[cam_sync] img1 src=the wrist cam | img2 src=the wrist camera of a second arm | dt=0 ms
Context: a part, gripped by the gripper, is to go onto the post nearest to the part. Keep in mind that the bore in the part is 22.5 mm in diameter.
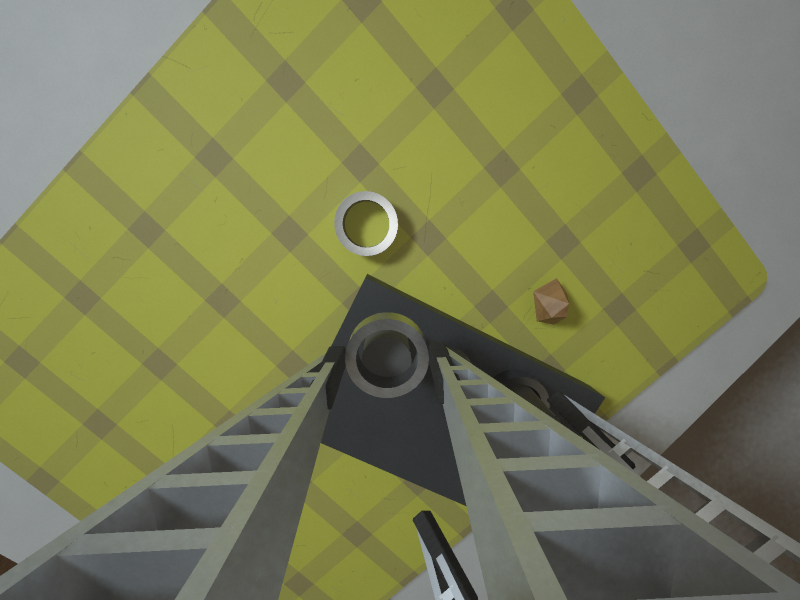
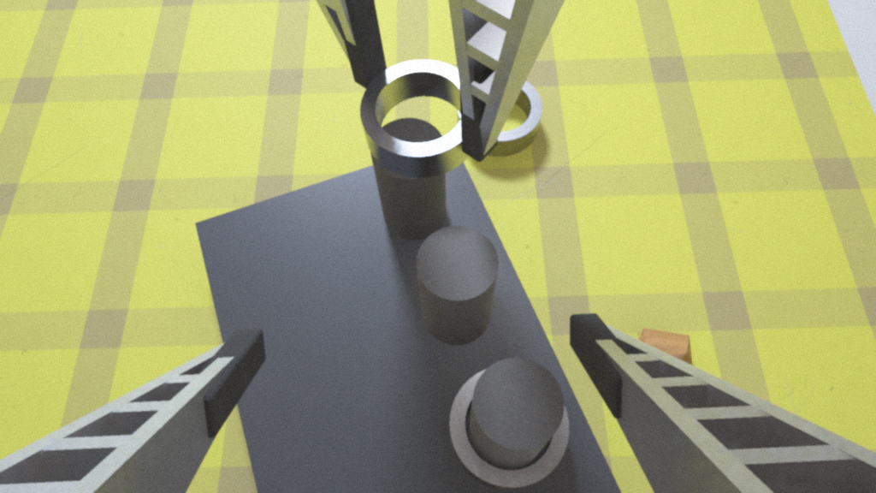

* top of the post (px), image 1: x=386, y=361
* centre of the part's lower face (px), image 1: x=387, y=349
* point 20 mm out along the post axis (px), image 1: x=386, y=382
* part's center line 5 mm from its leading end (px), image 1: x=387, y=354
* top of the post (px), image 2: x=407, y=147
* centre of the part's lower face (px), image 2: x=422, y=130
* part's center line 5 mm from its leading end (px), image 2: x=421, y=118
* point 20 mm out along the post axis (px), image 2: x=401, y=98
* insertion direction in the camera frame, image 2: [0.02, 0.44, 0.90]
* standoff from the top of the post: 2.4 mm
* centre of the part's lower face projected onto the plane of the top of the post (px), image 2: x=423, y=135
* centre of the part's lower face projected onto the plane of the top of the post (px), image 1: x=387, y=347
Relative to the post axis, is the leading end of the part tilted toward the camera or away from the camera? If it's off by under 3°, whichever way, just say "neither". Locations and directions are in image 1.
neither
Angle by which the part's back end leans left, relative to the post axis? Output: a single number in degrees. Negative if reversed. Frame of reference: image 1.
+1
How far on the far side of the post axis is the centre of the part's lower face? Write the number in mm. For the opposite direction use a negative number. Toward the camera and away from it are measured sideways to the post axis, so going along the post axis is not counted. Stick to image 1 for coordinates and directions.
-5.7
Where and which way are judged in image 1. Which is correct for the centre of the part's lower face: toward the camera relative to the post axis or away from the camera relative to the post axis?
toward
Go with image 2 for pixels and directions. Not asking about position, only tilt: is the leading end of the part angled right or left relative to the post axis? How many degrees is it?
right, 2°
